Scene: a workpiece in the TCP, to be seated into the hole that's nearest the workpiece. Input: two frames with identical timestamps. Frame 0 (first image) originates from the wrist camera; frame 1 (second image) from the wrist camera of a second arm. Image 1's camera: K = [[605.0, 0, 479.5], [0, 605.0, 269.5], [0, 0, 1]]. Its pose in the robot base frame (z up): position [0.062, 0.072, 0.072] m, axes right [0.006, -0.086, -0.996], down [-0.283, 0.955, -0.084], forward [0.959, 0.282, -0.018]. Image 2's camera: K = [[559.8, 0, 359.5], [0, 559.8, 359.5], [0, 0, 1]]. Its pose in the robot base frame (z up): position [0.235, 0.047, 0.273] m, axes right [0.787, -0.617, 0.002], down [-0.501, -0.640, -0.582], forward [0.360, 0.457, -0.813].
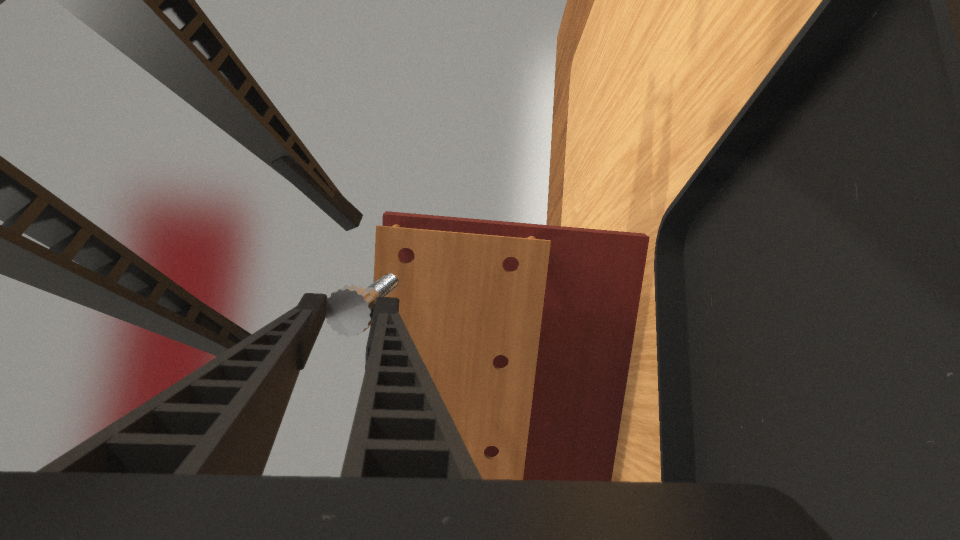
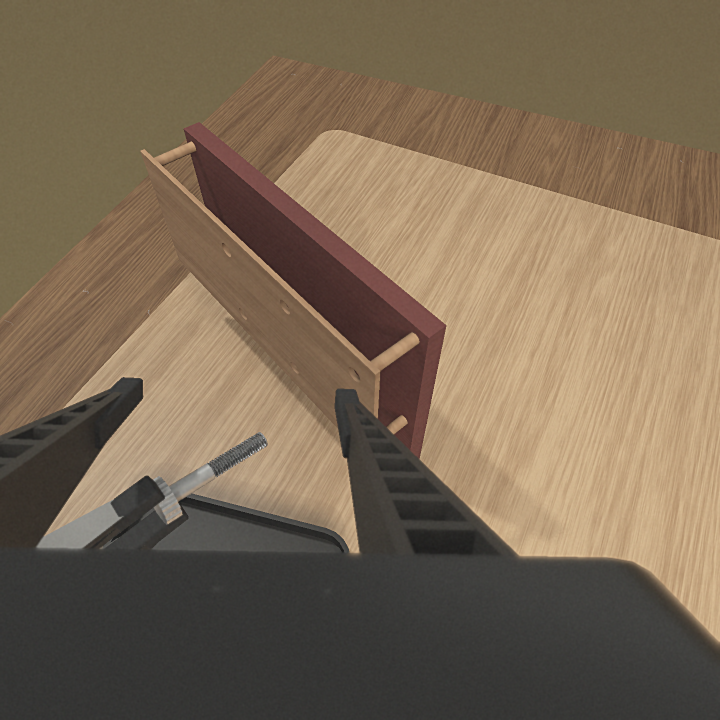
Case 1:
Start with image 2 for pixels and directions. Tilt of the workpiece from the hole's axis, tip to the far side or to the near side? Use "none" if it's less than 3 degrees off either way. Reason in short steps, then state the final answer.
If it were straight, the workpiece would be seen about 80° from end-on
It's seen about 71° from end-on
Its back end leans 80 - 71 = 9° to the near side, so its tip points to the far side
Answer: far side

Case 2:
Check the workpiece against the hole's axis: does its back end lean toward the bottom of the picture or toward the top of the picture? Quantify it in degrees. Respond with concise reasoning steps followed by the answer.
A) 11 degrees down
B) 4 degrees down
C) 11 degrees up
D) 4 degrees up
Tip at (263, 439)
30 mm back along its center line: (185, 486)
If it were straight, that would be at (187, 492)
The difference has a component of 5.9 px toward the top of the picture
At about 3.09 px/mm, that's 5.9 / 3.09 = 1.9 mm
Its back end leans asin(1.9 / 30) = 4° that way, so its tip points toward the bottom of the picture
Answer: D
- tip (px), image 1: (390, 281)
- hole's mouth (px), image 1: (406, 256)
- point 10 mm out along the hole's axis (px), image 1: (403, 261)
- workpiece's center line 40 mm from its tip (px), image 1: (347, 312)
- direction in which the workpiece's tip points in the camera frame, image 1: [0.17, -0.21, 0.96]
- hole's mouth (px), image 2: (354, 374)
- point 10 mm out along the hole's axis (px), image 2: (333, 389)
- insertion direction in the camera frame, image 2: [0.76, -0.53, 0.38]
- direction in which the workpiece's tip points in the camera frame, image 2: [0.74, -0.43, 0.52]
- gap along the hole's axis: 41.6 mm
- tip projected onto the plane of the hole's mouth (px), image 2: (354, 374)
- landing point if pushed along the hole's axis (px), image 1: (405, 255)

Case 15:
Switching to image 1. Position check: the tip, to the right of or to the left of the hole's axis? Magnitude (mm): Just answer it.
left, 0.3 mm
